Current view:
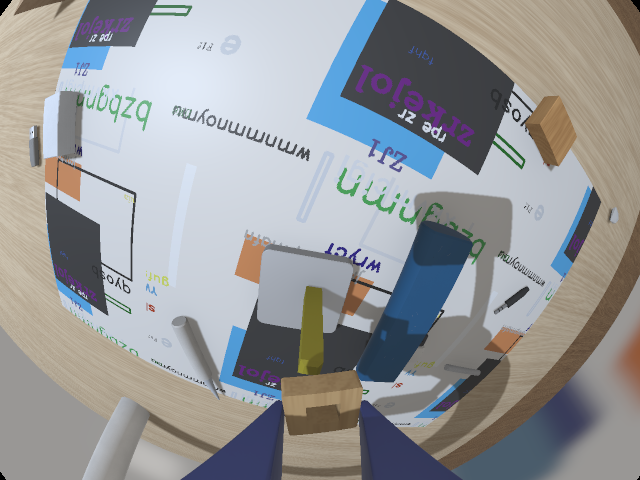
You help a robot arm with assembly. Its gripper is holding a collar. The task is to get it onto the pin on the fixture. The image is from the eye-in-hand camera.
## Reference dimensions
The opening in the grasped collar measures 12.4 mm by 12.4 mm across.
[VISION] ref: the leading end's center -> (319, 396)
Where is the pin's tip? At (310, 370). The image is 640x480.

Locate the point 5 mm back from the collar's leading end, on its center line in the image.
(321, 406)

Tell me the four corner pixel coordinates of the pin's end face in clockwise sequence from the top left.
(304, 365), (318, 367), (315, 375), (302, 373)

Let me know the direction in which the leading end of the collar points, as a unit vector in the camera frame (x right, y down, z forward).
[-0.15, -0.27, 0.95]

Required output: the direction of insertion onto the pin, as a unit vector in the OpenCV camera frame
[-0.01, -0.40, 0.92]

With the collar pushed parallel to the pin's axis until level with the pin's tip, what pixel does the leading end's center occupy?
(319, 373)

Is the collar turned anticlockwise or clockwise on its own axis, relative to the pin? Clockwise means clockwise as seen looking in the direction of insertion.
anticlockwise

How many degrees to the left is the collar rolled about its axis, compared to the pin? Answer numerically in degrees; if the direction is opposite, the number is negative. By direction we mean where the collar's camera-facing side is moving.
+11

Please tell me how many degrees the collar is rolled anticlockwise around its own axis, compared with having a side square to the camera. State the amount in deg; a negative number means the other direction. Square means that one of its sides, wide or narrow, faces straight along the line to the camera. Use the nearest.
-6

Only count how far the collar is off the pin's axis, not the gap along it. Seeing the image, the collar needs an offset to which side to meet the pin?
The left

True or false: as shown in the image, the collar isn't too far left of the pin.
True

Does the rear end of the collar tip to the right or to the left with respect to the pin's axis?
right

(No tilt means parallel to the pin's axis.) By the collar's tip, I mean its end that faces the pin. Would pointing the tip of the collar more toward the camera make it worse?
No

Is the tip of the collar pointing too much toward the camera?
No

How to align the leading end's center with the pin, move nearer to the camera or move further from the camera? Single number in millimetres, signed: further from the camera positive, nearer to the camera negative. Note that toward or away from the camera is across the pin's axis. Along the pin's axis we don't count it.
-2.1

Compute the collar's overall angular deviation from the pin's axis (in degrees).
11
